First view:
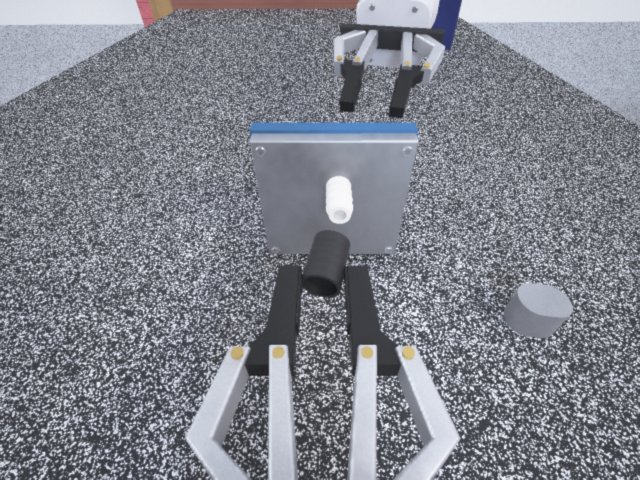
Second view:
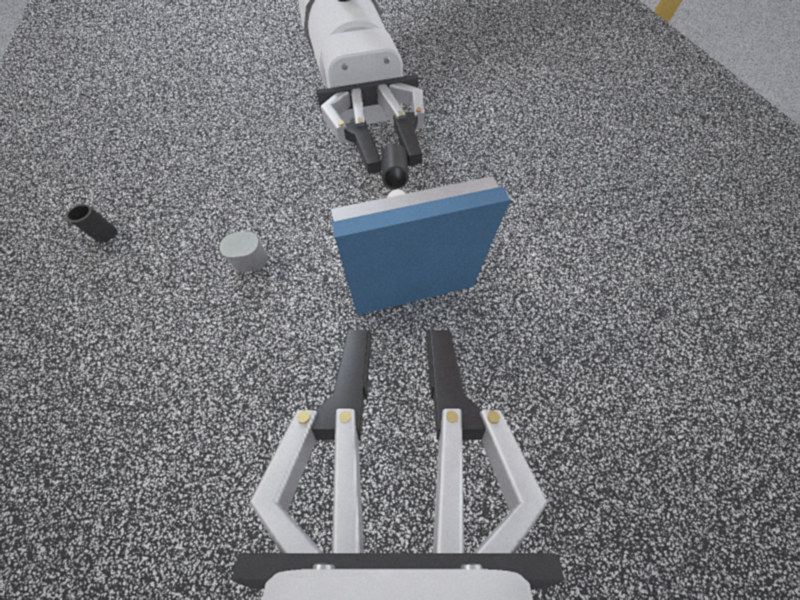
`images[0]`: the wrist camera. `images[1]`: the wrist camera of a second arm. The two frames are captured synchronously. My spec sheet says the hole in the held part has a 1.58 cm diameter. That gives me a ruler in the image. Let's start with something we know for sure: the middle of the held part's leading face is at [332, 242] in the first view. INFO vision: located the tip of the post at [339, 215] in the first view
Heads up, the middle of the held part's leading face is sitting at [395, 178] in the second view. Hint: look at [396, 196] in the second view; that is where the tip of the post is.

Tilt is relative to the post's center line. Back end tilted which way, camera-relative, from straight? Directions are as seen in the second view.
Away from the camera.
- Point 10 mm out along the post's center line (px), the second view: [392, 186]
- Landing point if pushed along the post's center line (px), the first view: [331, 218]
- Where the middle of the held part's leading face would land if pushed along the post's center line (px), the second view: [402, 197]

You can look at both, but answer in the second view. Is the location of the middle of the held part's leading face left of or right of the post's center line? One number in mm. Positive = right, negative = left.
4

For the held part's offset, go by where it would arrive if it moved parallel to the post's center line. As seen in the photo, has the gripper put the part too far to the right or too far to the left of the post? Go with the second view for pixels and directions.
It has put it too far to the right.

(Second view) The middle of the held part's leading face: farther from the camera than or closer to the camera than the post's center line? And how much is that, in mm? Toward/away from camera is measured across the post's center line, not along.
3 mm farther

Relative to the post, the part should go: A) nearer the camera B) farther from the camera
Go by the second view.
A

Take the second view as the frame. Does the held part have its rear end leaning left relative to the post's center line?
No

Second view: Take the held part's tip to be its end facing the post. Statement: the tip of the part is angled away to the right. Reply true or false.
false
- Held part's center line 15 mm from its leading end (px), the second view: [394, 165]
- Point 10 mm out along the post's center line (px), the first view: [340, 227]

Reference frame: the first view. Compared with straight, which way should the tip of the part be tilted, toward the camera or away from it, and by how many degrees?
Away from the camera, 6°

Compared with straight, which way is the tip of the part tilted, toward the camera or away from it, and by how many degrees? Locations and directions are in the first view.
Toward the camera, 6°
